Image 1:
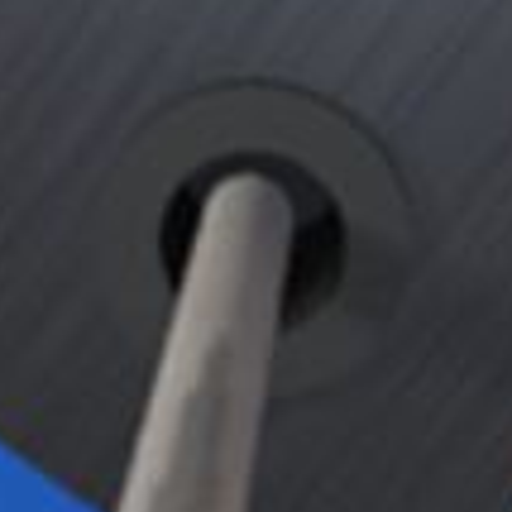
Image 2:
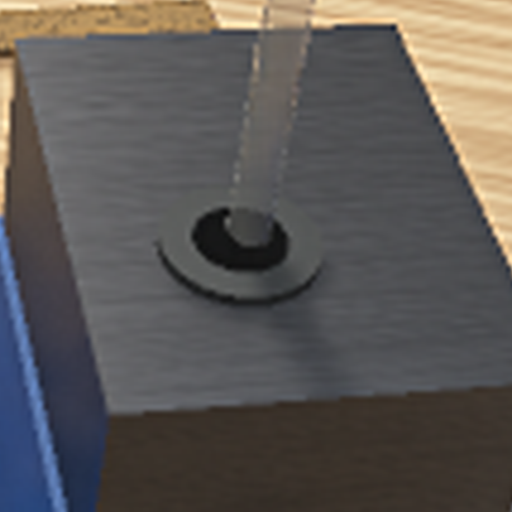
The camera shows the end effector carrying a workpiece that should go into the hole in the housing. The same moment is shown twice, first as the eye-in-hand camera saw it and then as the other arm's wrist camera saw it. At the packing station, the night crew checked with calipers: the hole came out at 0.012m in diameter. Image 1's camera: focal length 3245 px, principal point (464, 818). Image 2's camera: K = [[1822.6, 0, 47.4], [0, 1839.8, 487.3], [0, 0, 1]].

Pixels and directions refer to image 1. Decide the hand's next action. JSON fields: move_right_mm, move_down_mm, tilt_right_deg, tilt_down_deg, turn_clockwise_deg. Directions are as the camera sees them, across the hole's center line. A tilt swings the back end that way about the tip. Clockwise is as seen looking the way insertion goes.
{"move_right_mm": 0.2, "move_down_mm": 1.7, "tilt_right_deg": 1, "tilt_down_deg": 0, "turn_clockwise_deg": 0}

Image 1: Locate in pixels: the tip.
(249, 218)

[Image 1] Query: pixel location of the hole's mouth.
(253, 244)

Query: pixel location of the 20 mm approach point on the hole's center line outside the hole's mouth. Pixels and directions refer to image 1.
(243, 321)

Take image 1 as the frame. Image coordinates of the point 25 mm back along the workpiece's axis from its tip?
(227, 313)

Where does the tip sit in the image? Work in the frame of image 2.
(248, 230)

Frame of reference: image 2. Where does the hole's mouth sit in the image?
(240, 239)

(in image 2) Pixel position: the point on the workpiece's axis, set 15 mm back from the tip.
(266, 130)

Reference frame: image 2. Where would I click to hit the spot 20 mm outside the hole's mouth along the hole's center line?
(267, 104)

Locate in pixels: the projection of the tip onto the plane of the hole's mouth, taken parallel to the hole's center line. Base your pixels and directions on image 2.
(248, 232)

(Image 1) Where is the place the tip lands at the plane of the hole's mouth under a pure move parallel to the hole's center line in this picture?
(249, 217)
